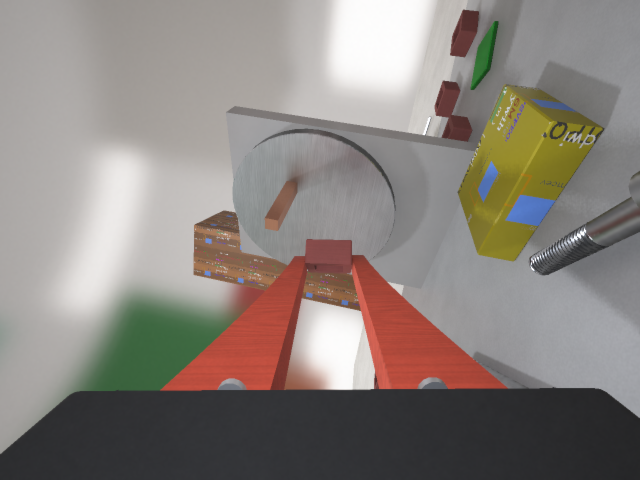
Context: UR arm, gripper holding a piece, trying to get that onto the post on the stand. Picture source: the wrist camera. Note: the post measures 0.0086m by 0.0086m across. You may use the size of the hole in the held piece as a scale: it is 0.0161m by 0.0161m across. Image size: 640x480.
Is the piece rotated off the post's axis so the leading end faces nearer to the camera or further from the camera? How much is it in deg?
nearer, 29°
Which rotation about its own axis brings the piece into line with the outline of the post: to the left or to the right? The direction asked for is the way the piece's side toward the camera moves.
right
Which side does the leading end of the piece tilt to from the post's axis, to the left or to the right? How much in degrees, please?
left, 17°
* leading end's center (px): (329,246)
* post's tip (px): (271,224)
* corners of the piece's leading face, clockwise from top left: (305,238), (352,240), (350,252), (310,251)
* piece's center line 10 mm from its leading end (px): (329,262)
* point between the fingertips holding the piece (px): (329,262)
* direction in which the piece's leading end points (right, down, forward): [0.04, -0.95, 0.32]
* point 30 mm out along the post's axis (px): (254,256)
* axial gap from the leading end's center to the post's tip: 10.0 mm
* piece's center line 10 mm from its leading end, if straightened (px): (326,257)
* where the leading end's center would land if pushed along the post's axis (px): (332,235)
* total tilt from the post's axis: 34°
